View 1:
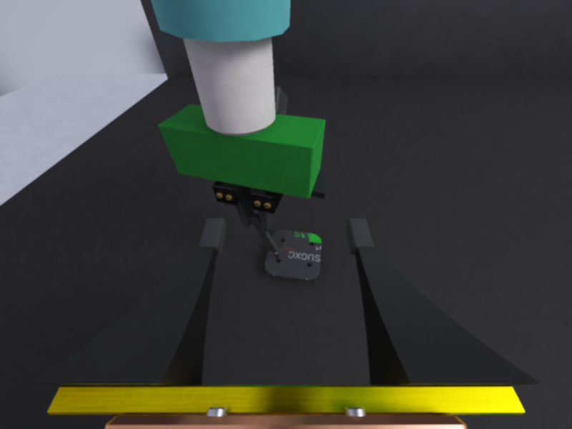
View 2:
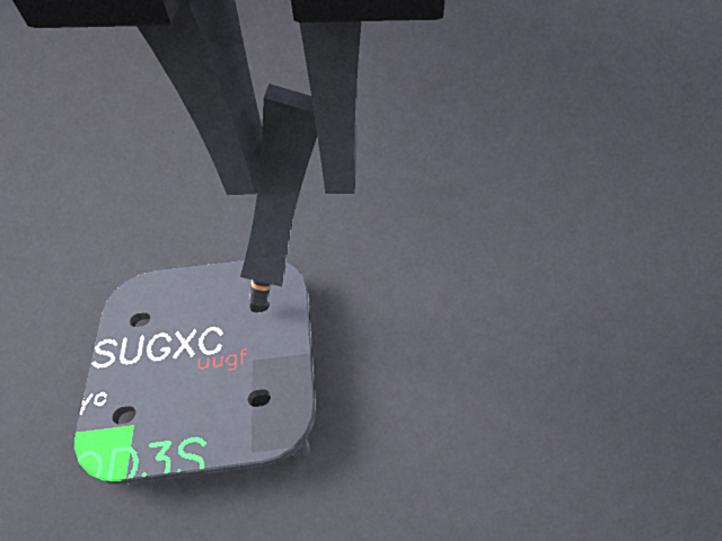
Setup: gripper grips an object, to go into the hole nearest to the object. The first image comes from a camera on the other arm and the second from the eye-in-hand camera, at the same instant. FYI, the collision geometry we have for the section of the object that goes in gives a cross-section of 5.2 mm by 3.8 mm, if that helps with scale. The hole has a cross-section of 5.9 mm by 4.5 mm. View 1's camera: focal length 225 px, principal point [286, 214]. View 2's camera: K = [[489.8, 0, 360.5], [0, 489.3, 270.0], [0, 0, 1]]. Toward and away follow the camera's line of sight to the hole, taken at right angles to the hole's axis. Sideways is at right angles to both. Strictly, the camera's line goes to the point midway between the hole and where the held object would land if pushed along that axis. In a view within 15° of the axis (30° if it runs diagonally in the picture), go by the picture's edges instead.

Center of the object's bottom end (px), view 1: [277, 256]
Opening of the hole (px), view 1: [278, 260]
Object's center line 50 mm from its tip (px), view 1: [259, 226]
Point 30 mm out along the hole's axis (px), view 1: [276, 244]
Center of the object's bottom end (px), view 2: [258, 300]
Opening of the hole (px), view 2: [259, 305]
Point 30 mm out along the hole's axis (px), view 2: [234, 240]
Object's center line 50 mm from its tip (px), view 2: [283, 165]
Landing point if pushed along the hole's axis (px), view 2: [261, 309]
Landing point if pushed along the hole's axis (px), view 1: [277, 259]

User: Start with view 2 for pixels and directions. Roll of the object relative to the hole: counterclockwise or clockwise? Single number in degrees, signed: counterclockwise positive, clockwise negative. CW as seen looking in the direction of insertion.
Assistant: -12.1

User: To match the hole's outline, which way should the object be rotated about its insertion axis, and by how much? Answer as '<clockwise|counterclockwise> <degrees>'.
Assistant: counterclockwise 12.1

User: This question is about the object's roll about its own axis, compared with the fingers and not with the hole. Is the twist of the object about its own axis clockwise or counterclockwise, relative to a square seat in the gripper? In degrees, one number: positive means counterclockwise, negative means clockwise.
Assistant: -3.6

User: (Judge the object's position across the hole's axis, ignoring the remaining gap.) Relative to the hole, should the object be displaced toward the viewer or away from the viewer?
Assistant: Away from the viewer

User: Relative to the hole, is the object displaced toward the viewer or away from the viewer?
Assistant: Toward the viewer
